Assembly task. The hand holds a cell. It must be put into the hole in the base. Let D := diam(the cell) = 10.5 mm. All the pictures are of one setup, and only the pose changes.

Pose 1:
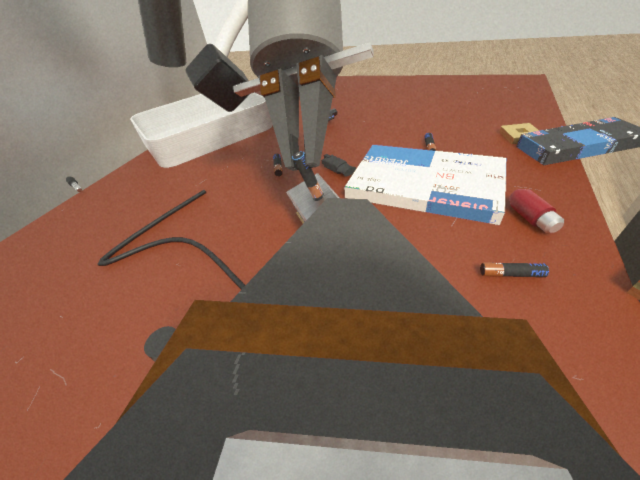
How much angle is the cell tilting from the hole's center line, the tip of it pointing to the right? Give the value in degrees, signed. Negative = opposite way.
0
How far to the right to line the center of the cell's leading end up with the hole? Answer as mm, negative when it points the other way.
0.0
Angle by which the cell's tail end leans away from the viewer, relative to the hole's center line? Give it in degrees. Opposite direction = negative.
0
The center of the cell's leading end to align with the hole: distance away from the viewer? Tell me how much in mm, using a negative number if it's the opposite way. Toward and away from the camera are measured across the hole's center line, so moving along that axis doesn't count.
0.0
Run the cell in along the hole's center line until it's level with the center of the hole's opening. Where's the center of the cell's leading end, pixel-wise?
(318, 196)
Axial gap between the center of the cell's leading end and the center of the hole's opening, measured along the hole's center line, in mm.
2.8 mm

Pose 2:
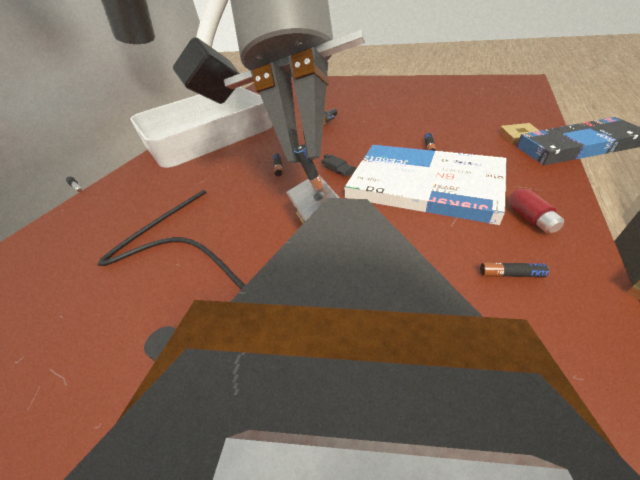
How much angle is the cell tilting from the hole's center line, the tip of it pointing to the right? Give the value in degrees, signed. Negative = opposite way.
0
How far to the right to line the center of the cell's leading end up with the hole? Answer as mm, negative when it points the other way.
-3.9
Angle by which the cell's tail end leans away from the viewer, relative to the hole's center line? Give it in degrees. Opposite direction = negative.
0
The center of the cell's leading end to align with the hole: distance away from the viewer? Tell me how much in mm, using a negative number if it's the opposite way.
-12.4
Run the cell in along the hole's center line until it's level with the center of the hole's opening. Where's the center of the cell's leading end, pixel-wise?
(318, 187)
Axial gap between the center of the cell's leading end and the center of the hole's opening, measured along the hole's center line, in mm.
0.6 mm

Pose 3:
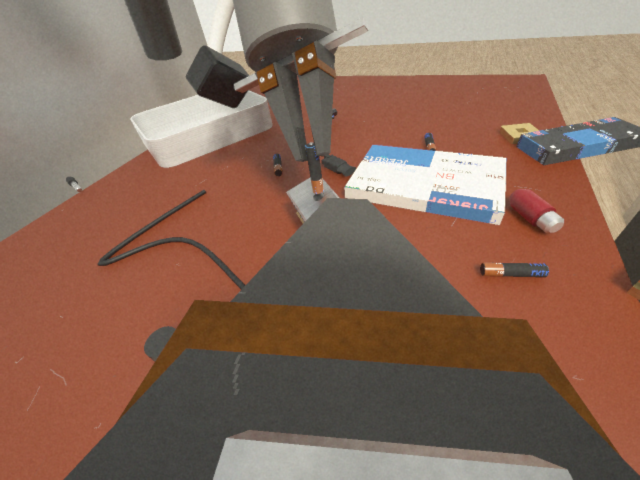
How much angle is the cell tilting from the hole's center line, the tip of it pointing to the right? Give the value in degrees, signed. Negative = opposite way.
-15
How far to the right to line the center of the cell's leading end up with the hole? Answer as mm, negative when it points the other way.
-2.0
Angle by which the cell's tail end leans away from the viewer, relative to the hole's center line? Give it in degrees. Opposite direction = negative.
7
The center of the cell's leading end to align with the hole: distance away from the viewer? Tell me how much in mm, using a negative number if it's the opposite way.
-4.4
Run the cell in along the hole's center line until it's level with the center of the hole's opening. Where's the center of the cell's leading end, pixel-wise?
(319, 192)
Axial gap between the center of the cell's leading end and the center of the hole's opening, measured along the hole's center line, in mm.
2.1 mm

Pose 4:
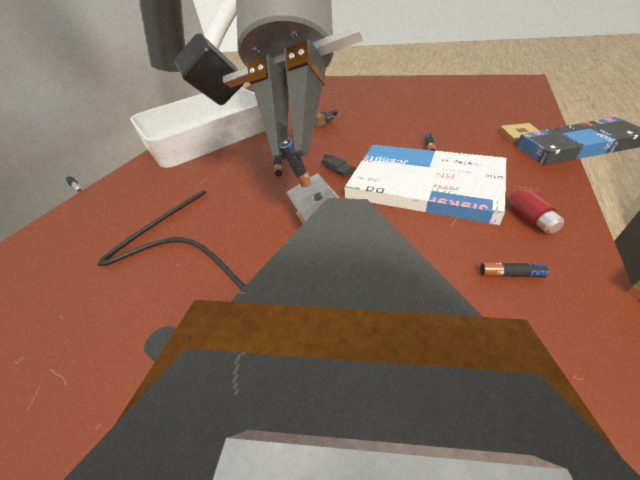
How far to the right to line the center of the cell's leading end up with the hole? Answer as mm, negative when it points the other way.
4.4
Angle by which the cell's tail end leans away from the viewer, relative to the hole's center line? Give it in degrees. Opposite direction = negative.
-3
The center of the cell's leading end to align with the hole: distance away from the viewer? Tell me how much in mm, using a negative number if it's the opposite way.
-2.9
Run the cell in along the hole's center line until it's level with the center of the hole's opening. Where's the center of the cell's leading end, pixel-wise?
(313, 196)
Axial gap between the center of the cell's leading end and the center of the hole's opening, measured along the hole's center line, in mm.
16.7 mm

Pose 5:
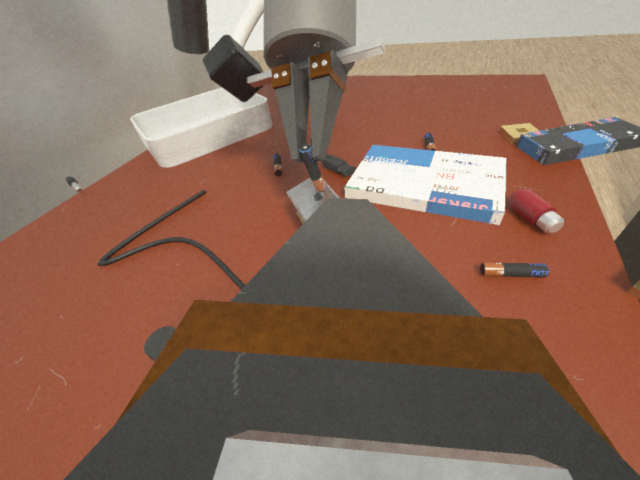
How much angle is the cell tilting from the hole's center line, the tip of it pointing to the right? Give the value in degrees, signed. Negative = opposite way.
-4
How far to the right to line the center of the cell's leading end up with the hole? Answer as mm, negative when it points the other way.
-4.8
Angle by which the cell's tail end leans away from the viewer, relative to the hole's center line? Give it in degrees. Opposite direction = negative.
-1
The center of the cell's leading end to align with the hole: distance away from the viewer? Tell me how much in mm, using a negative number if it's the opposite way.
-8.3
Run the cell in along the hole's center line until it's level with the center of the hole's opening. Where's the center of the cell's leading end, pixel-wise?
(320, 189)
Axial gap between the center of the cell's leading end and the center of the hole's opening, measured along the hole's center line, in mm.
1.5 mm

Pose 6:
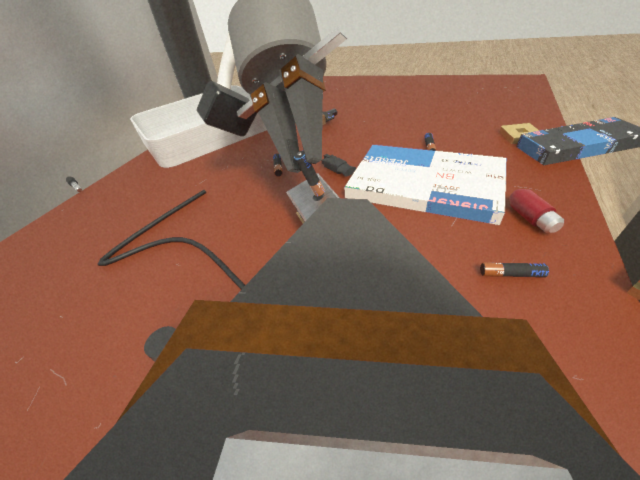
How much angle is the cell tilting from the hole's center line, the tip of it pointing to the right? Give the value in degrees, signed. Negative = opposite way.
2
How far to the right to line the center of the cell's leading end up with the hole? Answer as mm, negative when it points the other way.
-2.6
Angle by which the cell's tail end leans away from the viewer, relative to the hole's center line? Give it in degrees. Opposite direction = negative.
-1
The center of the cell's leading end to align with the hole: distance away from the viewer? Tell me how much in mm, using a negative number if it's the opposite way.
-4.3
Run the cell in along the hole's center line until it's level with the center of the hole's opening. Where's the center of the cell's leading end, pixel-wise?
(319, 192)
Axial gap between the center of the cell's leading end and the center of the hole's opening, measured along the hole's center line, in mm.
0.3 mm

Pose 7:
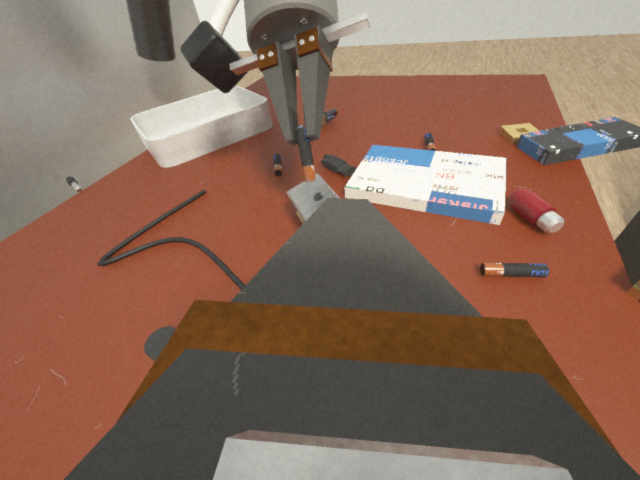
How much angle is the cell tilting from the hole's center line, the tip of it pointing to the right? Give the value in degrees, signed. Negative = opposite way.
-16
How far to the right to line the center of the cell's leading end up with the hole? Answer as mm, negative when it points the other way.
0.0
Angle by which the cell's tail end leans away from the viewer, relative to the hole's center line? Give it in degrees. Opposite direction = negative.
27
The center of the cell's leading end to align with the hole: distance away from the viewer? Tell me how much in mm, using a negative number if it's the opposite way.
0.0
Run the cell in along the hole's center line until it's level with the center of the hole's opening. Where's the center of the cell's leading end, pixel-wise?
(318, 196)
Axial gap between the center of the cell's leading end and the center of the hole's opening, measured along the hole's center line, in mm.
19.4 mm

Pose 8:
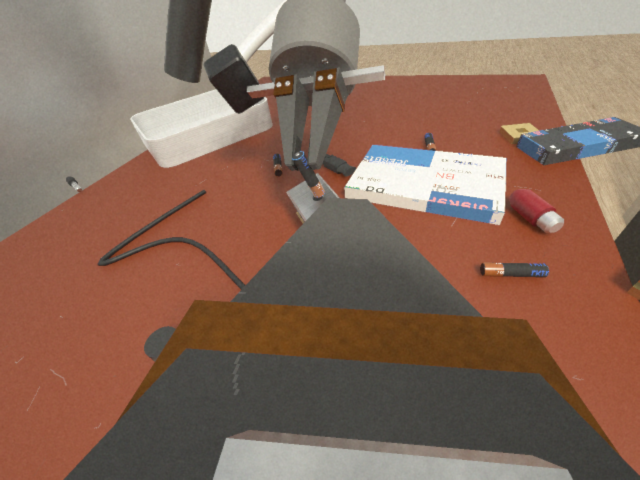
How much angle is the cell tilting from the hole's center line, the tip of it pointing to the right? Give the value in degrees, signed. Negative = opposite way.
3
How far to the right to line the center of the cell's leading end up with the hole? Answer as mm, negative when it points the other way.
-2.0
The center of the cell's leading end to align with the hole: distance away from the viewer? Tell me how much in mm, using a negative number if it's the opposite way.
1.1
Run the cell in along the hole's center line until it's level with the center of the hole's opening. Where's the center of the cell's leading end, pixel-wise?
(320, 196)
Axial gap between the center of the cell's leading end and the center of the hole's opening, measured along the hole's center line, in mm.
3.2 mm
